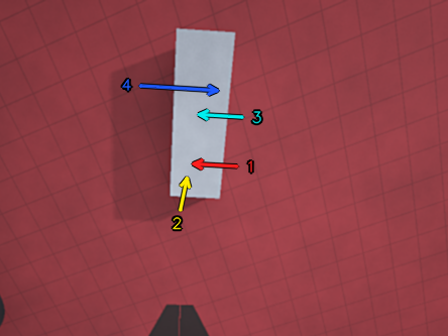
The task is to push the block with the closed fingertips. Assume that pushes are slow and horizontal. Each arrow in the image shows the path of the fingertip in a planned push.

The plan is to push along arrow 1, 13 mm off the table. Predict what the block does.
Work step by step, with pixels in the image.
The push goes from [236, 166] to [193, 163].
In the image, it goes mostly left.
The center of mass is at [198, 123].
The push's line passes below the center of mass.
Pushing left, below the center of mass, turns it clockwise.
Answer: It slides, and turns clockwise by about 25° (seen from above).
